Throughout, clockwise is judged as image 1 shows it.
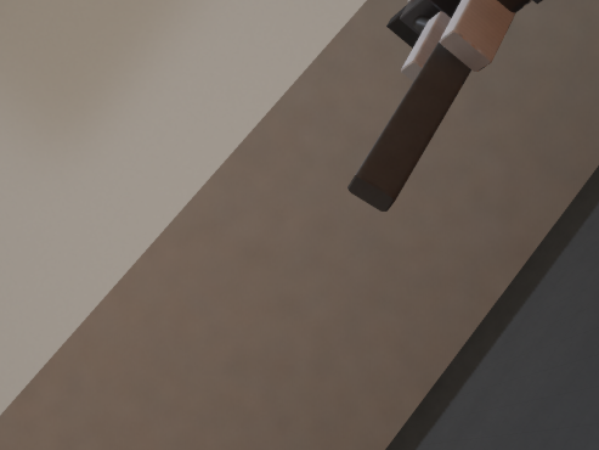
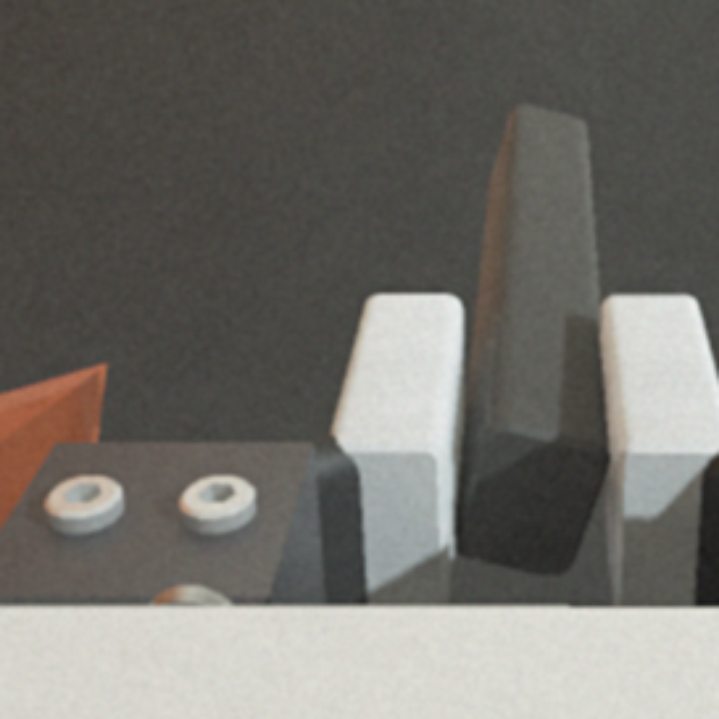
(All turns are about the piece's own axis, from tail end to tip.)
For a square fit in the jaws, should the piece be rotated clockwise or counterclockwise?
Clockwise

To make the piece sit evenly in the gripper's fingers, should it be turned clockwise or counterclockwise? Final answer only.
Clockwise
